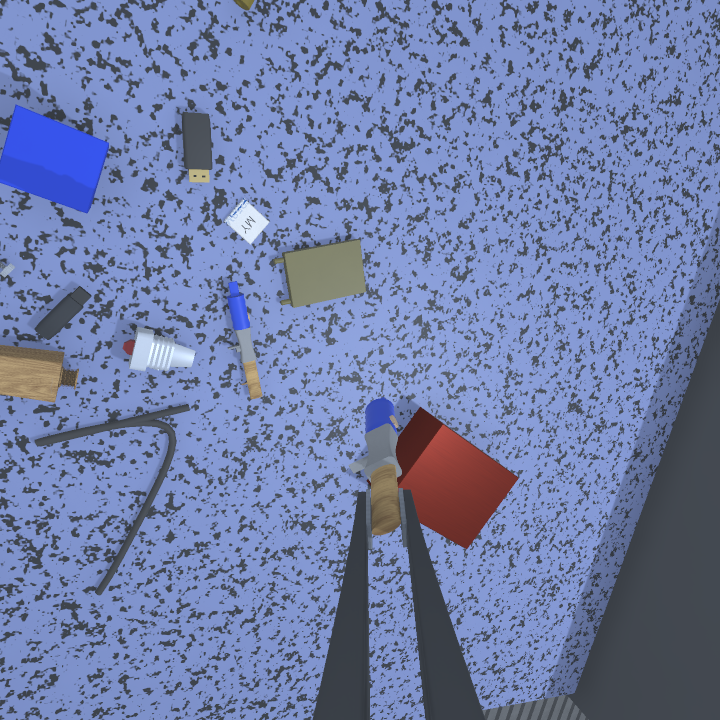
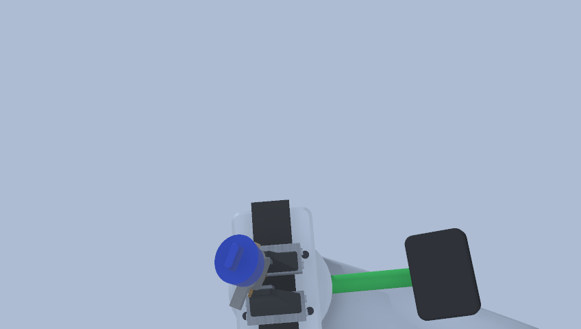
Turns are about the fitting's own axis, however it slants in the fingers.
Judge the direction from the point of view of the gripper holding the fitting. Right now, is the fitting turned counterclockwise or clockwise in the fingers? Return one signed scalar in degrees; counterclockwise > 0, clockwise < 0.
25.2
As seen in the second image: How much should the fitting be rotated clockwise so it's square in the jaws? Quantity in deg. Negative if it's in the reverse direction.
-25.2
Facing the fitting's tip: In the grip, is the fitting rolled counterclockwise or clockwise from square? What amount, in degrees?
25.2 degrees clockwise
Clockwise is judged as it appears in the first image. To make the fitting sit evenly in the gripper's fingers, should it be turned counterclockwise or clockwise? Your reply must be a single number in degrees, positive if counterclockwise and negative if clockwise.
-25.2
